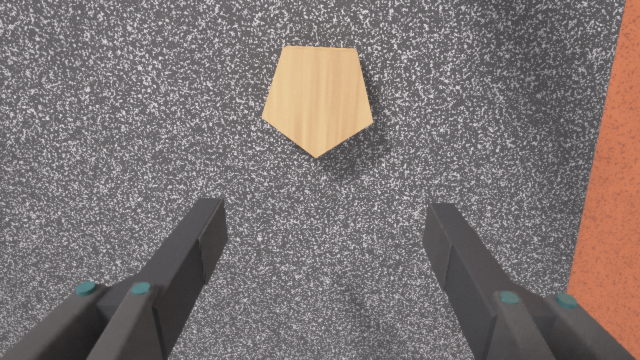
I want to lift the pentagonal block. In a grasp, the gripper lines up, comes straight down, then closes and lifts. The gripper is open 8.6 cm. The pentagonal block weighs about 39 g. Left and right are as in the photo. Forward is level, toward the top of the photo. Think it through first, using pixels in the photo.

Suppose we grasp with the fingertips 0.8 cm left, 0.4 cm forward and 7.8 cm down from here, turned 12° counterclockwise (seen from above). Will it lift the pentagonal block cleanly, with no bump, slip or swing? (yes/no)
Open fingertips: (247, 163) and (383, 139)
Their height above the table: 1.3 cm
Way in: clear.
The fingers overlap it by 1.1 cm from their tips.
They only catch its edge, so the first finger pushes it aside.
Answer: no
